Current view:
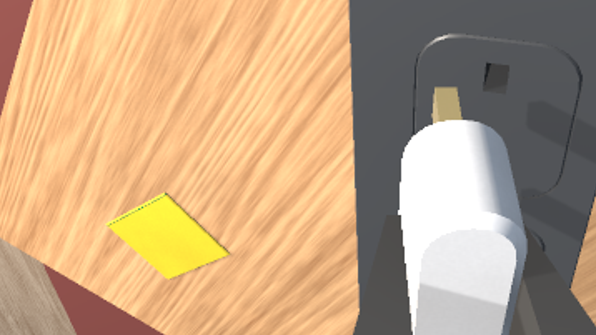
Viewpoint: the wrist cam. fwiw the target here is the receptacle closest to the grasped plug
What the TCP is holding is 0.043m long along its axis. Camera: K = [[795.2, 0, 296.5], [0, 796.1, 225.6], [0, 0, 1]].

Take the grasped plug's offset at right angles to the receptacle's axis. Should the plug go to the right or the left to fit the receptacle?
It should go to the right.
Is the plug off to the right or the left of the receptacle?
It's off to the left.
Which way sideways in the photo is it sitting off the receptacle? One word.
left
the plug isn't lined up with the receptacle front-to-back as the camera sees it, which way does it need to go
back, away from the camera
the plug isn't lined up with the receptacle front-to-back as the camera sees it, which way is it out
forward, toward the camera
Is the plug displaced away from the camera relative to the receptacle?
No
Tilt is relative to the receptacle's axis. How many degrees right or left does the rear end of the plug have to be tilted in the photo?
16° left.
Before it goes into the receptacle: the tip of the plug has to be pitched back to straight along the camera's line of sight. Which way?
Toward the lens
